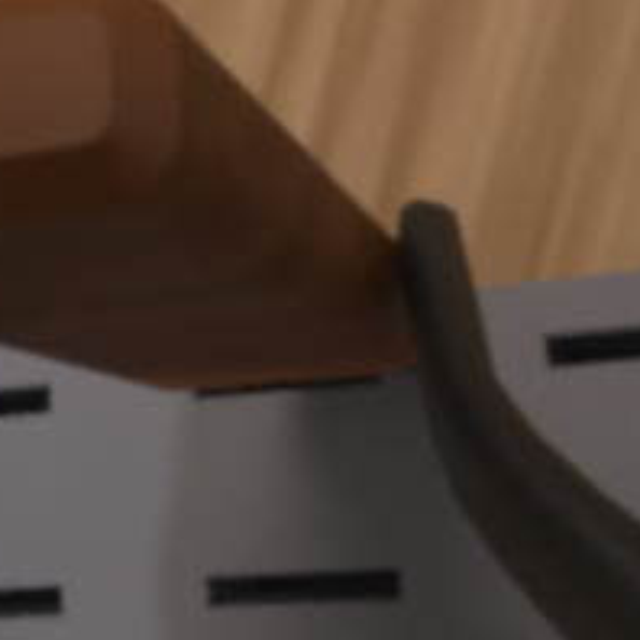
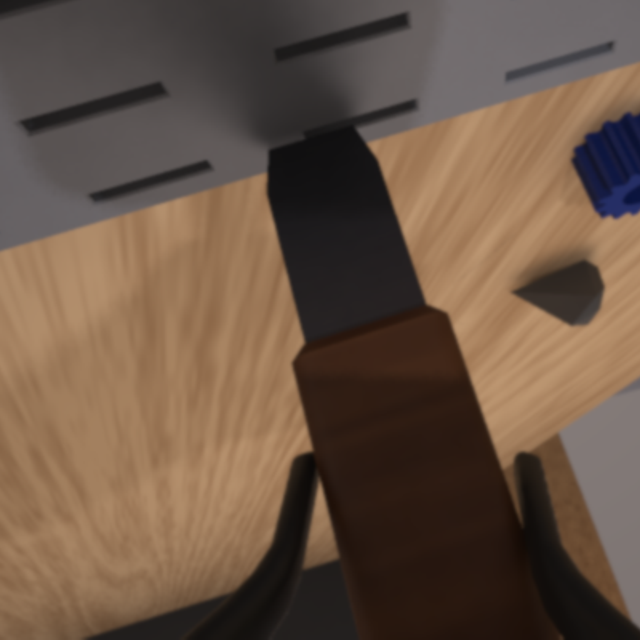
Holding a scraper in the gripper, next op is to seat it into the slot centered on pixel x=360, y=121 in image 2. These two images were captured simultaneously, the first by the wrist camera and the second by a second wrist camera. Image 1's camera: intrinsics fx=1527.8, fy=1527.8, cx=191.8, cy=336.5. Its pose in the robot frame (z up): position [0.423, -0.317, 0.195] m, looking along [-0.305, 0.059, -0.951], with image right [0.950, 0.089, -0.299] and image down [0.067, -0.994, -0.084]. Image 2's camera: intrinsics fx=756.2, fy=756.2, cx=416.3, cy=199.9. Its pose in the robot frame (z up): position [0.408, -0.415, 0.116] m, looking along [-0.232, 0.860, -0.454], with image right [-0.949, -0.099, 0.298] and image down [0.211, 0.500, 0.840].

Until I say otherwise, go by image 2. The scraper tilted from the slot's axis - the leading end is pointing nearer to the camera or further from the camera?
nearer
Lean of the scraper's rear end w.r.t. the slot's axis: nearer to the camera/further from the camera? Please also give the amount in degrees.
2 degrees further
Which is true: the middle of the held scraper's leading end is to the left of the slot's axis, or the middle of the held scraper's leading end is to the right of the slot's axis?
left
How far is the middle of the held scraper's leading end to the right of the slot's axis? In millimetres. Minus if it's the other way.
-8.8
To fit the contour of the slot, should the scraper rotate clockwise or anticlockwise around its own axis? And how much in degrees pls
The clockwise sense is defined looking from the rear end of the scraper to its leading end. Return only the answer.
0 degrees
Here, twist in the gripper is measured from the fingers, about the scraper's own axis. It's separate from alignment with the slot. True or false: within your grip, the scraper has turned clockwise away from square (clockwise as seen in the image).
False
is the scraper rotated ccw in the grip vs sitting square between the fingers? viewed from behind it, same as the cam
yes
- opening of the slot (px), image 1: (285, 376)
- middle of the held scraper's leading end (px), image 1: (369, 370)
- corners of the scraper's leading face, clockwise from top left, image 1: (297, 372), (442, 359), (442, 368), (298, 381)
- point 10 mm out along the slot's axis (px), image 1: (259, 370)
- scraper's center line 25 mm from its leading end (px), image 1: (311, 340)
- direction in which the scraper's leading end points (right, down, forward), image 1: [0.30, 0.12, 0.94]
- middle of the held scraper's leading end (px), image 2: (311, 138)
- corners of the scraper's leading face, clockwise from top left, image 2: (268, 149), (353, 124), (353, 127), (269, 152)
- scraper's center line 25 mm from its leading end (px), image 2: (351, 273)
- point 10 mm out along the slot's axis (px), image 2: (377, 170)
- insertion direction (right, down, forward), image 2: [-0.30, -0.84, 0.45]
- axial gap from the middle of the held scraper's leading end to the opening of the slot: 0.7 mm
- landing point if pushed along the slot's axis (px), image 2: (310, 135)
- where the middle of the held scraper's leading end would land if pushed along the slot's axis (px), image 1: (370, 371)
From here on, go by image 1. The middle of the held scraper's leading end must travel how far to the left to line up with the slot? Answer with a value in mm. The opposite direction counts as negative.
8.8
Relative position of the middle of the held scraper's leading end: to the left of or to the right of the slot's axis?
right
